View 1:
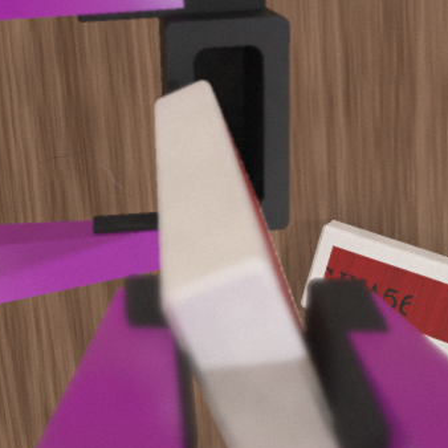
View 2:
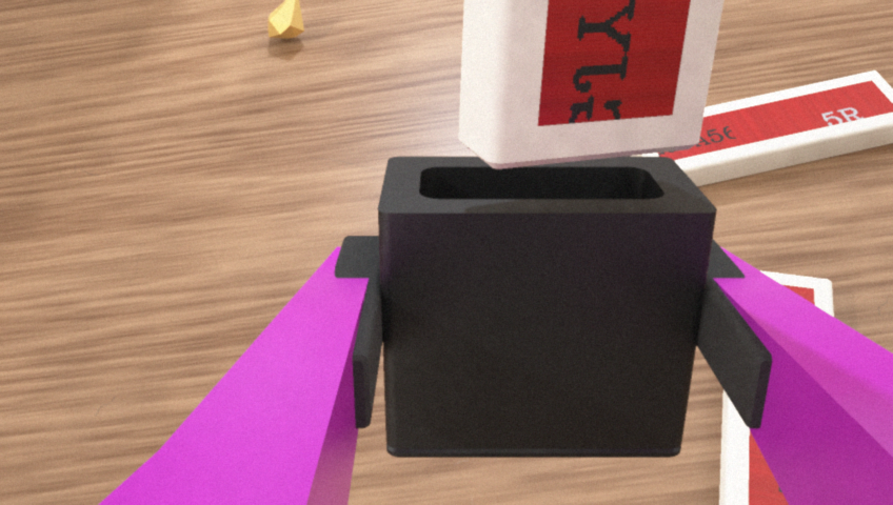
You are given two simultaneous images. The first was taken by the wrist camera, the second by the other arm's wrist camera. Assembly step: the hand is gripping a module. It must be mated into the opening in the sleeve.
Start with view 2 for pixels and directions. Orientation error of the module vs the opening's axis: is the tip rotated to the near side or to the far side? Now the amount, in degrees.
1.3° to the far side
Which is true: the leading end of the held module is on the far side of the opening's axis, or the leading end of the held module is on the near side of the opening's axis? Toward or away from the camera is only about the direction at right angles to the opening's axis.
Near side
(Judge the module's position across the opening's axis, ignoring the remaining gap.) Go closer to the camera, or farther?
Farther.
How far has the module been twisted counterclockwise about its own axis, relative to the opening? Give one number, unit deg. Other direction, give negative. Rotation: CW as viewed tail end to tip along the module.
20.9
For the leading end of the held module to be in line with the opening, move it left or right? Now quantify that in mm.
4.9 mm left
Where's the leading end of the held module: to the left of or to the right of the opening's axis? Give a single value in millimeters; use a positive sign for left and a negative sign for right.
-4.9
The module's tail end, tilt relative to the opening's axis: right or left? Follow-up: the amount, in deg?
2.0° right
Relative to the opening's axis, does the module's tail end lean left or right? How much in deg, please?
2.0° right
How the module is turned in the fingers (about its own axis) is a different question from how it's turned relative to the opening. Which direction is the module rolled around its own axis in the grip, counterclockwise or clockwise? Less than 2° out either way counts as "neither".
Counterclockwise
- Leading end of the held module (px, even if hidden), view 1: [208, 160]
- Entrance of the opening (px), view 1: [229, 130]
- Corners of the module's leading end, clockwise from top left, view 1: [158, 104], [203, 84], [257, 213], [213, 231]
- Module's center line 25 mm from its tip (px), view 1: [217, 197]
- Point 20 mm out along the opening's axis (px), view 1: [241, 151]
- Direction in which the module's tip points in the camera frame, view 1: [0.01, -0.40, 0.92]
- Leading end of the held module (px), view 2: [579, 147]
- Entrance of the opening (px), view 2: [538, 181]
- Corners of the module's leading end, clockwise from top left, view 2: [464, 145], [650, 129], [691, 149], [494, 169]
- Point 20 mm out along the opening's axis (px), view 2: [546, 27]
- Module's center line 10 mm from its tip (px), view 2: [587, 67]
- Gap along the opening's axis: 6.1 mm
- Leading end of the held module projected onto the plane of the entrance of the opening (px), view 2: [575, 193]
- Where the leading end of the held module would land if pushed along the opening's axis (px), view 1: [206, 153]
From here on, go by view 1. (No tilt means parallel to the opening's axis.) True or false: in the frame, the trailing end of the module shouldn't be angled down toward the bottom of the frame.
True
